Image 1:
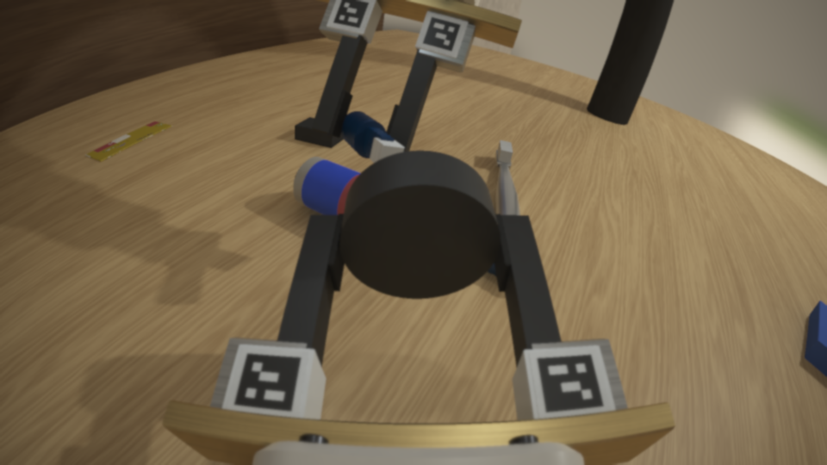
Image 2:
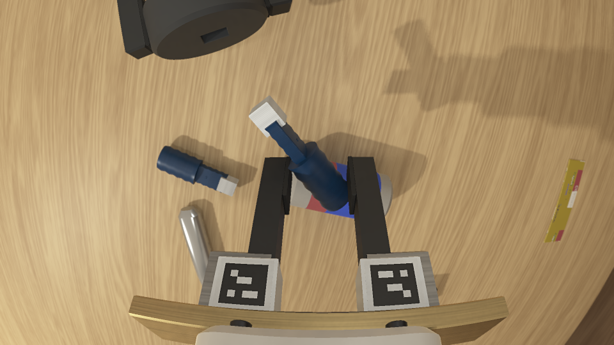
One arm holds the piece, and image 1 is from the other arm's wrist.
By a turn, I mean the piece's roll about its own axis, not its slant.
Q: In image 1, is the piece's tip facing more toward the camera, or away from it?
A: toward
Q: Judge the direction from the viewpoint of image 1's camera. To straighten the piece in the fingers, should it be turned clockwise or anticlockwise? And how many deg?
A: 3 degrees clockwise
